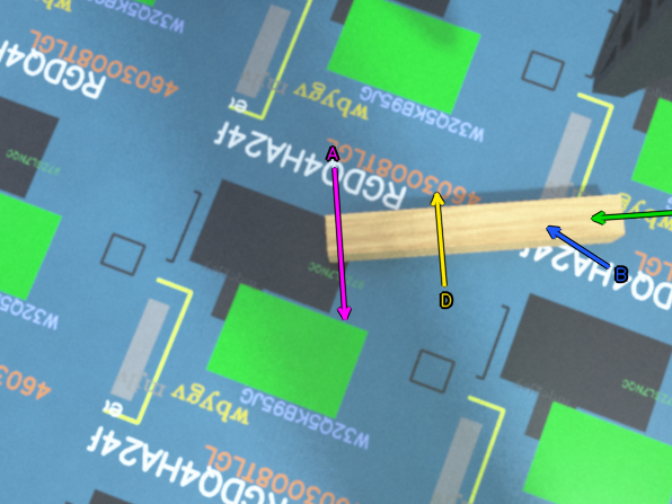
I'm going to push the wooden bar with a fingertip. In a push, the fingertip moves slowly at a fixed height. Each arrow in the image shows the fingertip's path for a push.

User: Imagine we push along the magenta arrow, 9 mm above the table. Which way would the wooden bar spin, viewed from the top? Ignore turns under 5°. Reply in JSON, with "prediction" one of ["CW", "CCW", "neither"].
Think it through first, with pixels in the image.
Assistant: The push goes from (334, 169) to (344, 317).
In the image, it goes mostly down.
The center of mass is at (471, 229).
The push's line passes left of the center of mass.
Pushing down, left of the center of mass, turns it counterclockwise.
Answer: {"prediction": "CCW"}
